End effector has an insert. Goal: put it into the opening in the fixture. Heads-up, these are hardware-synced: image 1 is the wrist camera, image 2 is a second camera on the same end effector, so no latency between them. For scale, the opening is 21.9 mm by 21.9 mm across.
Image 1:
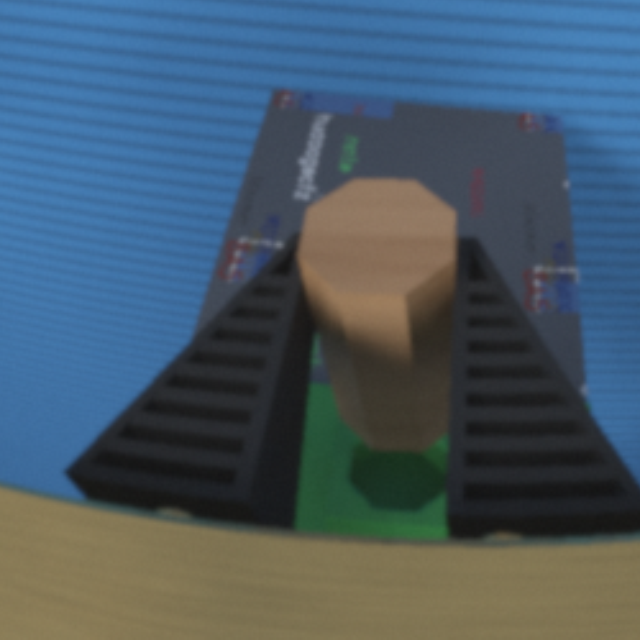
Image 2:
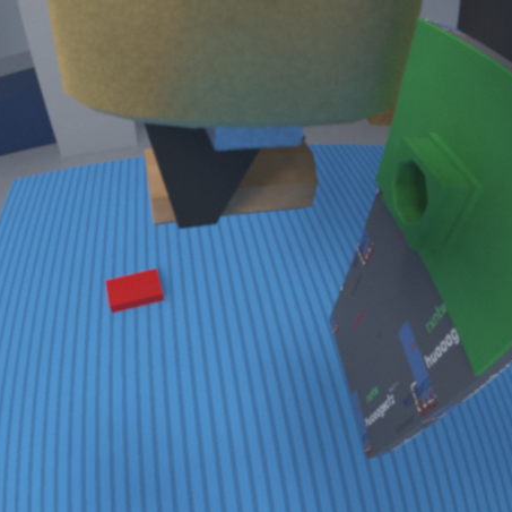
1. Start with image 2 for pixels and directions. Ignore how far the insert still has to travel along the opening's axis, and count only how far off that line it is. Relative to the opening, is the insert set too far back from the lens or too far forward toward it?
Too far forward toward the lens, 5.1 mm.

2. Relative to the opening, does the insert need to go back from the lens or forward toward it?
Back from the lens, 5.1 mm.

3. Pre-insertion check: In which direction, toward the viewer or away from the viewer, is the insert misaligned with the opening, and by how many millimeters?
Toward the viewer, 5.1 mm

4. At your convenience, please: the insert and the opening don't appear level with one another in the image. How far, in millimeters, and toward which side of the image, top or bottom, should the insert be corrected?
Toward the bottom, 6.5 mm

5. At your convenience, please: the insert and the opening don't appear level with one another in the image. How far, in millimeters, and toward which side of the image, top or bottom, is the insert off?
Toward the top, 6.5 mm

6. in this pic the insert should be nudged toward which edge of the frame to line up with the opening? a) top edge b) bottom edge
b

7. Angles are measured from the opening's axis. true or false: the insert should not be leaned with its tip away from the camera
true

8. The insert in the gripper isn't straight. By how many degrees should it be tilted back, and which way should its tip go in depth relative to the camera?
6.1°, tip toward the camera
